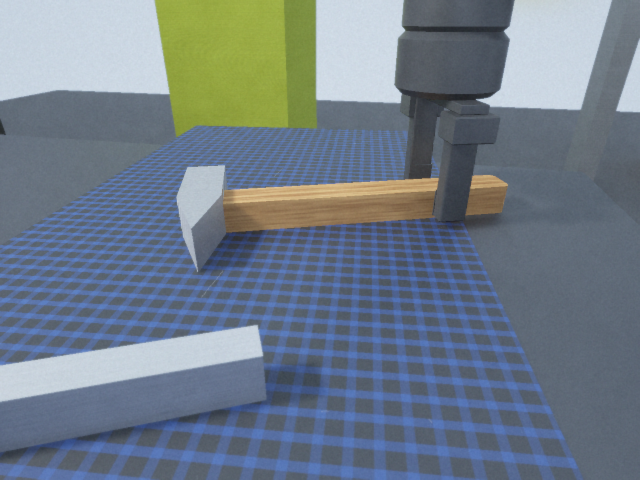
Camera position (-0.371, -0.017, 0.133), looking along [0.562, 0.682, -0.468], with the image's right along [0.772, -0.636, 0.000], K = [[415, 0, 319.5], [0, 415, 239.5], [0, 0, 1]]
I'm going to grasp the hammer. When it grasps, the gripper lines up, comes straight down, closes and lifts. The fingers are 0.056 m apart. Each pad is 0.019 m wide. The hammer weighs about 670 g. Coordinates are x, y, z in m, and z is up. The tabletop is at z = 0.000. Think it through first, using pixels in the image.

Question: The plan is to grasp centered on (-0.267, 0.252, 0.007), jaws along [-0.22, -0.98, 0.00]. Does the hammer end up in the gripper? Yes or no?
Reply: Open fingertips: (185, 203) and (201, 232)
Their height above the table: 0.007 m
Way in: a finger hits the hammer at (213, 204).
Answer: No
